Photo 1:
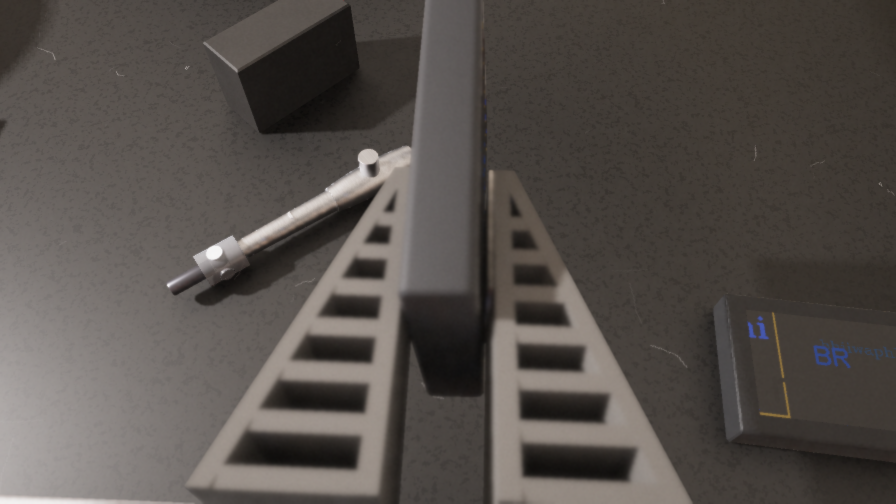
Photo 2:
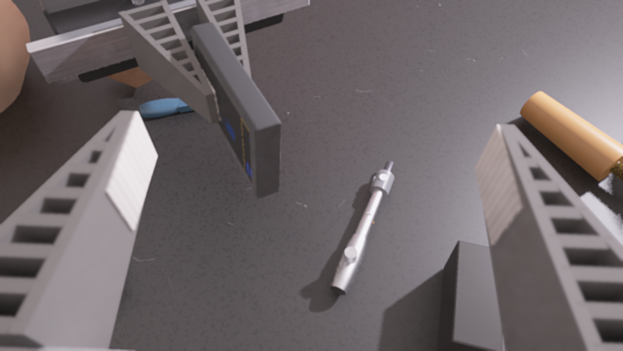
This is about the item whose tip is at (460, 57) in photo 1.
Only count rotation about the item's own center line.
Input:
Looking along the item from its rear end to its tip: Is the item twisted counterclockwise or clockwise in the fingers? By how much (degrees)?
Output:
counterclockwise, 5°

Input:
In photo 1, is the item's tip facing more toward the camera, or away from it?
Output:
away

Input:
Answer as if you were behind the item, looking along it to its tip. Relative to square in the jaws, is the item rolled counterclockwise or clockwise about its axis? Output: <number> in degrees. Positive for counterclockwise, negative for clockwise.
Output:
5

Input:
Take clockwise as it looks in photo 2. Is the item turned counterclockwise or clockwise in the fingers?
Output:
clockwise

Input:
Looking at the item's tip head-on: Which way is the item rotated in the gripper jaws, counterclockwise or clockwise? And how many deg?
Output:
clockwise, 5°
